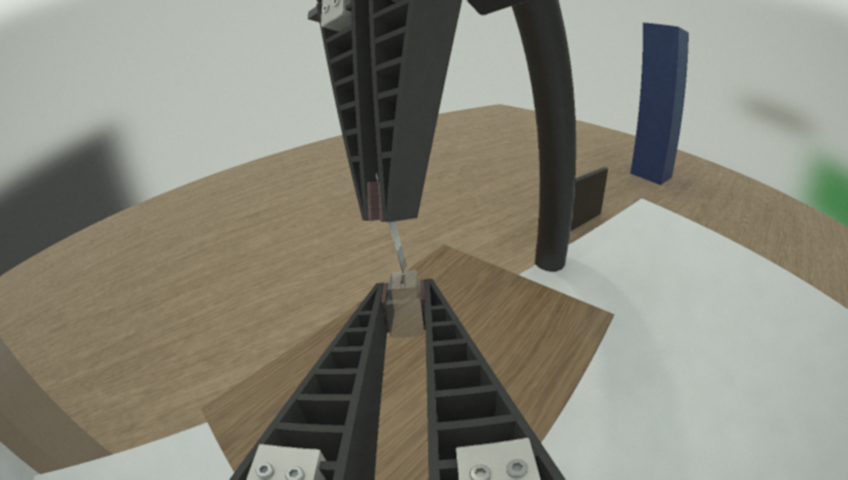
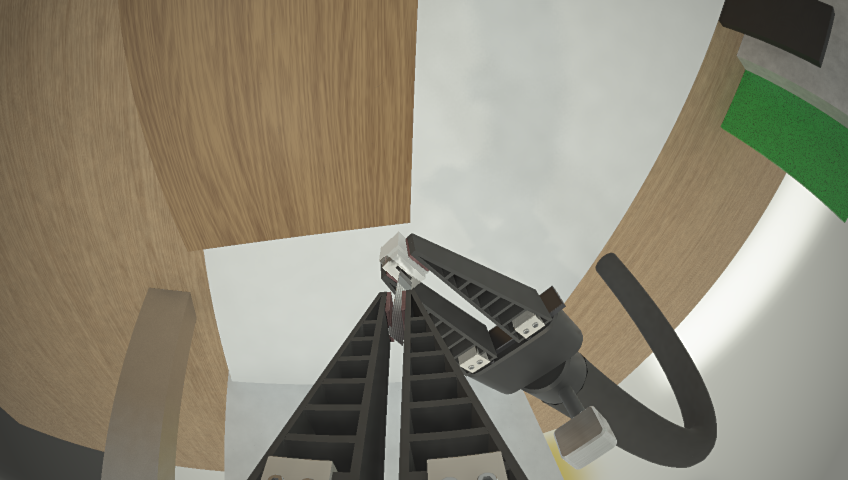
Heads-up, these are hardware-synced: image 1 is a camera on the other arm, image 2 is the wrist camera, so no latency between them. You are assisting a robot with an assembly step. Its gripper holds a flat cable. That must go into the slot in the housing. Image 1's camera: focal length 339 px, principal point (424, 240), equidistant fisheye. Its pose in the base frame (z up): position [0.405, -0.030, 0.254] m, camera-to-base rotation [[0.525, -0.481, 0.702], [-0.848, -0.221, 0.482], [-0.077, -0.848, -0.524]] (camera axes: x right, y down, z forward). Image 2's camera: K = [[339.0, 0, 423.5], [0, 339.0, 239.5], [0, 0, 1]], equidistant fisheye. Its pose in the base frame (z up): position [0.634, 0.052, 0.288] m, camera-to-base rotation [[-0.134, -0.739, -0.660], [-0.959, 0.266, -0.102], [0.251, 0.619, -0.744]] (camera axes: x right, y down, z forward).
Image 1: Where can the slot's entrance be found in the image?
(402, 279)
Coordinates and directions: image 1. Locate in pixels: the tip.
(404, 268)
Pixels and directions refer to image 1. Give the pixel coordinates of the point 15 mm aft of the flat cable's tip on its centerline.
(396, 237)
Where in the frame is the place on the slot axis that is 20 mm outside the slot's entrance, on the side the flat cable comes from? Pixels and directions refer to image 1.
(397, 236)
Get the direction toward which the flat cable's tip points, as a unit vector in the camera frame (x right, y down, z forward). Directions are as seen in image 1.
[0.24, 0.94, 0.24]
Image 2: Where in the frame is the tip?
(405, 276)
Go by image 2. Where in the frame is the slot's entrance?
(403, 273)
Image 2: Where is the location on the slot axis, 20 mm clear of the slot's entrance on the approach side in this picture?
(403, 294)
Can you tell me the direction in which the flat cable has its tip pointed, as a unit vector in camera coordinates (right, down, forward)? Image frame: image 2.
[0.06, -0.55, 0.84]
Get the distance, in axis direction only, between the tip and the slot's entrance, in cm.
0.48 cm
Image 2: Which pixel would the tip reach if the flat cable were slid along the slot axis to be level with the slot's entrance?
(405, 271)
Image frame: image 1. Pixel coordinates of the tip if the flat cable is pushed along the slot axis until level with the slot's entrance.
(406, 278)
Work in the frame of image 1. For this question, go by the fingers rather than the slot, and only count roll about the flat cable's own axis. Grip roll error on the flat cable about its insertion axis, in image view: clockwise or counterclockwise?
counterclockwise
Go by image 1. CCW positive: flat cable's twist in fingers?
+32°
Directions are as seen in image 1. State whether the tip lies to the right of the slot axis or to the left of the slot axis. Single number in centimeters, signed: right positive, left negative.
0.15
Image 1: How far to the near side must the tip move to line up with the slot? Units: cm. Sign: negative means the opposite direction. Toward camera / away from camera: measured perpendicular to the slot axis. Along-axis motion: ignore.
-0.02
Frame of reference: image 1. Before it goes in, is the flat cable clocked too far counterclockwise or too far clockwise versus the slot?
clockwise
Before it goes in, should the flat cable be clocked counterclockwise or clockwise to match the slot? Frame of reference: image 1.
counterclockwise
